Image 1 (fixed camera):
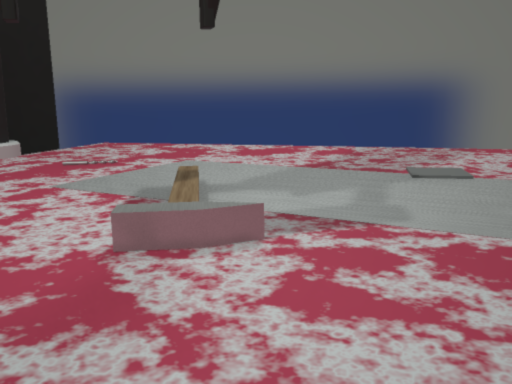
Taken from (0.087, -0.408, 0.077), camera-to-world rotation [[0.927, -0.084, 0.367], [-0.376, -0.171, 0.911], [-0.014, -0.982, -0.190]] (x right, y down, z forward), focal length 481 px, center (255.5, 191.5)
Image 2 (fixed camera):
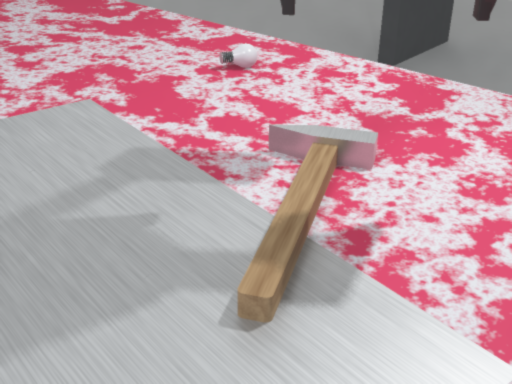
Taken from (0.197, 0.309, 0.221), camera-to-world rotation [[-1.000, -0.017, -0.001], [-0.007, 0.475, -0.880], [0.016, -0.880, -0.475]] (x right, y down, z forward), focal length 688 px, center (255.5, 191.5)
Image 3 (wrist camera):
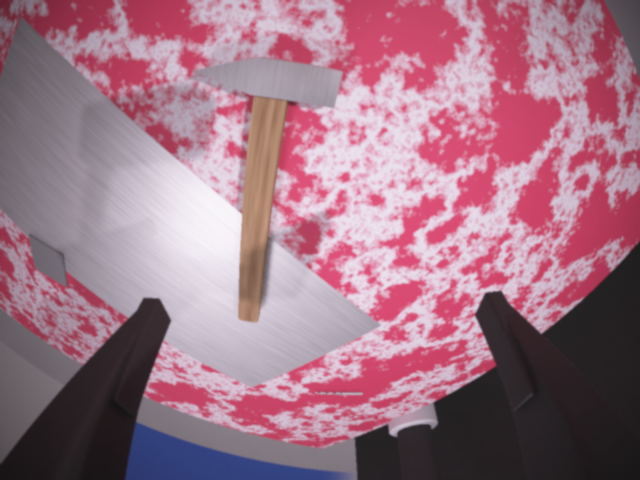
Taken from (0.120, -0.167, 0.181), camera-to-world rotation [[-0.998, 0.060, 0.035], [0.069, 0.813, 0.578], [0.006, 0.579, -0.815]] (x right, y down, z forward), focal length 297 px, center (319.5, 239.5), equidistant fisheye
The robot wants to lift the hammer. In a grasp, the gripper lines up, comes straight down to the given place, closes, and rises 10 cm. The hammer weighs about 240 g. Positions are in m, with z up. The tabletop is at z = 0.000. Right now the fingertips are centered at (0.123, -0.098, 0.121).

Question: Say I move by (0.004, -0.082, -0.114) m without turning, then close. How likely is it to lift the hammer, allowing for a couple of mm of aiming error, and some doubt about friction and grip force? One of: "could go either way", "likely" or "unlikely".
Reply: unlikely

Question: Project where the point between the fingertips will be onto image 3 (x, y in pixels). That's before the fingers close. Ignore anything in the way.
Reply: (301, 37)

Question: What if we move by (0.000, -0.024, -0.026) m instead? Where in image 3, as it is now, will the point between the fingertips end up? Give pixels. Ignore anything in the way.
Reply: (317, 202)

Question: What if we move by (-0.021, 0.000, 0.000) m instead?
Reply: (391, 308)
